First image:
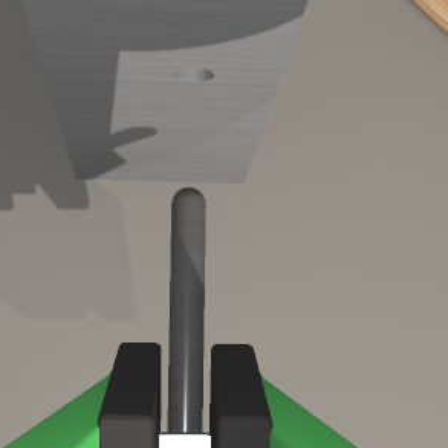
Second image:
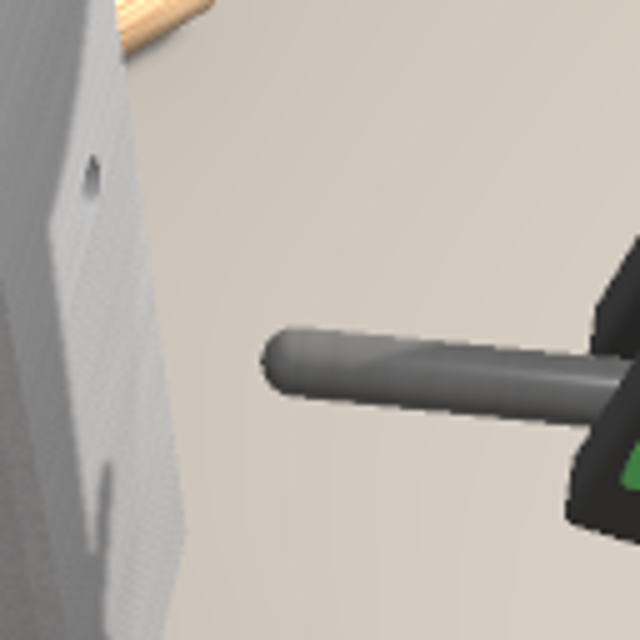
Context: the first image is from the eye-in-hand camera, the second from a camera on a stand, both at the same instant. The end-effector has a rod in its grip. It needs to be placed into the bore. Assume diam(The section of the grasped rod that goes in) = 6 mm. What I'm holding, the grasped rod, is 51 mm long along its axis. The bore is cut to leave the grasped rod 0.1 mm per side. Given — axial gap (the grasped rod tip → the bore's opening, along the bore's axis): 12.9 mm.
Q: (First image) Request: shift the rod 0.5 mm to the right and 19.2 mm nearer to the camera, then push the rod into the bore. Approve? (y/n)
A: Yes. It's already straight, so go ahead.

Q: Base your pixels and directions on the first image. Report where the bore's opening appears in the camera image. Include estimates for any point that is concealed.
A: (194, 75)

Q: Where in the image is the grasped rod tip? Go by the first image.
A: (189, 188)

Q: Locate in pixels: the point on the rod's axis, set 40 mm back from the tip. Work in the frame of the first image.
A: (185, 419)

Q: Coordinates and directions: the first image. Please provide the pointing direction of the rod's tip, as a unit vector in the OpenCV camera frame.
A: [0.02, -1.00, 0.07]

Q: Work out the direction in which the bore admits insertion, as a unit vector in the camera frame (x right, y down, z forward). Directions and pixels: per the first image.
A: [0.02, -1.00, 0.07]

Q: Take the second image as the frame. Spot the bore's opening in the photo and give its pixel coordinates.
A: (90, 193)

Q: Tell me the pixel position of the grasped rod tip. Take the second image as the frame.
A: (262, 358)

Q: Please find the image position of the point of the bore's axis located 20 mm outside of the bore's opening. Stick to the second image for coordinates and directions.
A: (335, 216)

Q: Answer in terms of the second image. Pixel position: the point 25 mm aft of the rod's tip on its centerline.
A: (559, 388)

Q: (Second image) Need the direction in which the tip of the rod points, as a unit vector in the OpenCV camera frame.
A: [-0.97, -0.09, 0.21]

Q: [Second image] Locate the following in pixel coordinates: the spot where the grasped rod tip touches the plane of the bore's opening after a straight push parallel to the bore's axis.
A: (113, 343)

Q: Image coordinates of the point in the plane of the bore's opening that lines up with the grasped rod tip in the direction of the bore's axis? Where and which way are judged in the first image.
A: (190, 115)

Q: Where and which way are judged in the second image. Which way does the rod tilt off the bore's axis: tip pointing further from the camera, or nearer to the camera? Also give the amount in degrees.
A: 0 deg

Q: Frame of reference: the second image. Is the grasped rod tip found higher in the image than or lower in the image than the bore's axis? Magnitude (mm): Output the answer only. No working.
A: lower, 12.2 mm

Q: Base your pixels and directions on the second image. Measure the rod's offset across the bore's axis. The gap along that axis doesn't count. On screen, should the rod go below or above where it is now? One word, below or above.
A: above
